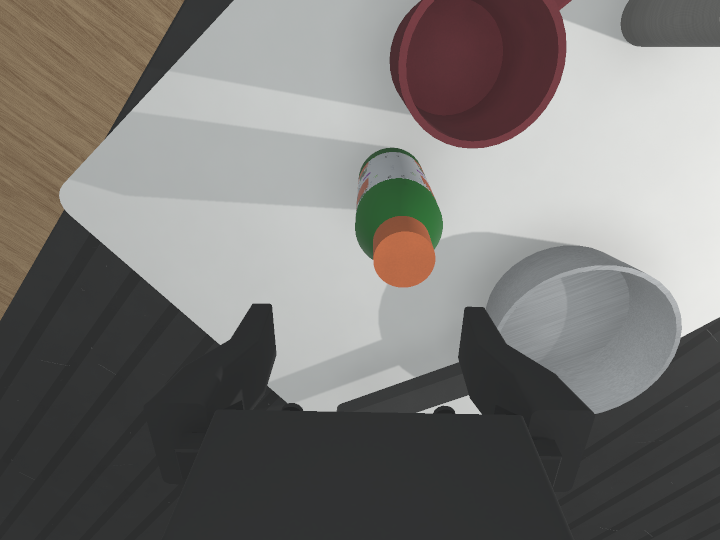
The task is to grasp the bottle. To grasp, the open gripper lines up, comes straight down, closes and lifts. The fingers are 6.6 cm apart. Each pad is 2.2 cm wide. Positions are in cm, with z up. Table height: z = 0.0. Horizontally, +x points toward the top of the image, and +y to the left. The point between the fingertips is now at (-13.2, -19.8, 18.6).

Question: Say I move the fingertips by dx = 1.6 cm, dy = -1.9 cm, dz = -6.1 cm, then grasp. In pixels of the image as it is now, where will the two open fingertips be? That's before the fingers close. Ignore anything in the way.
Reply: (337, 226) and (481, 228)

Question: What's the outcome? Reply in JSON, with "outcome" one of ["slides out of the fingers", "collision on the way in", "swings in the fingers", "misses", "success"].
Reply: {"outcome": "success"}
